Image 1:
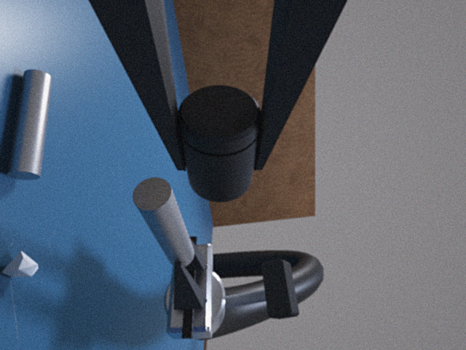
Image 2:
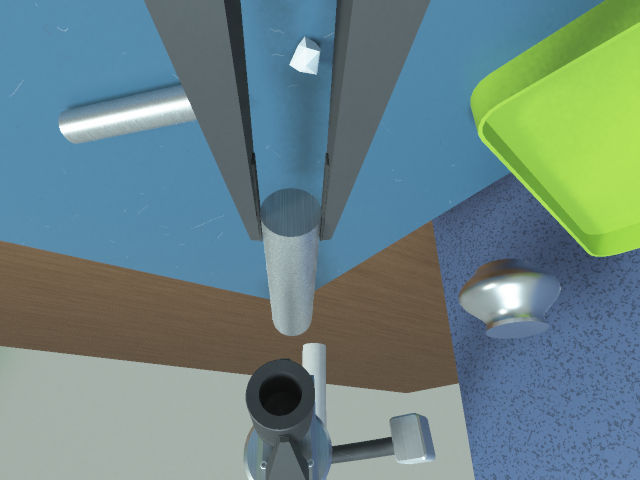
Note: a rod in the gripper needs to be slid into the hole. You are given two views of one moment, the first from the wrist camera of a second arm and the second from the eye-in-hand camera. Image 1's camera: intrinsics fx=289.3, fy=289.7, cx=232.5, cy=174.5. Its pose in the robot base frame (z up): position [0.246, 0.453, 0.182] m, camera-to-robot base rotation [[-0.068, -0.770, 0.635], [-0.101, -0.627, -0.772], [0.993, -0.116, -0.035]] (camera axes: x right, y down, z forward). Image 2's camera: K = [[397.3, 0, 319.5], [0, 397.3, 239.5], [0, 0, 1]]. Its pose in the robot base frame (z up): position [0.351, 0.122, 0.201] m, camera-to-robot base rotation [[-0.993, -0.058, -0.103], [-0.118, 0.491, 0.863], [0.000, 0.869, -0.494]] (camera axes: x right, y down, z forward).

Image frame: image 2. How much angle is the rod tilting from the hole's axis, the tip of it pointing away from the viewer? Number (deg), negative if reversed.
3.2

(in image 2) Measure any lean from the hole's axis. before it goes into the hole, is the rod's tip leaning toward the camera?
no

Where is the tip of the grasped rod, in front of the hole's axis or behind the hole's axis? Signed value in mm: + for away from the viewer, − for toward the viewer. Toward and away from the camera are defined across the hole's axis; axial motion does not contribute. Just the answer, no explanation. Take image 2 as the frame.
37

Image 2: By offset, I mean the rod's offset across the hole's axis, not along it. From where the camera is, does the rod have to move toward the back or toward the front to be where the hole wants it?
front

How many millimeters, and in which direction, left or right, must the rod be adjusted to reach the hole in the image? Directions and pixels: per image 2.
8 mm, left
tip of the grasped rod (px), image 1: (151, 193)
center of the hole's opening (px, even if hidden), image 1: (220, 175)
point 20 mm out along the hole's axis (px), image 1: (220, 194)
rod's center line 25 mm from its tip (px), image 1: (162, 214)
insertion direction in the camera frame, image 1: [0.03, -0.59, -0.81]
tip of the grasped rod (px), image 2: (292, 317)
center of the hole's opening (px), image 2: (280, 392)
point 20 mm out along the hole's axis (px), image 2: (279, 380)
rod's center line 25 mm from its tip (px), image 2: (292, 296)
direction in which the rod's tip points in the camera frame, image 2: [-0.05, 0.55, 0.83]
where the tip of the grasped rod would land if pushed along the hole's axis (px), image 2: (292, 323)
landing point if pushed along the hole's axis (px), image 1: (149, 185)
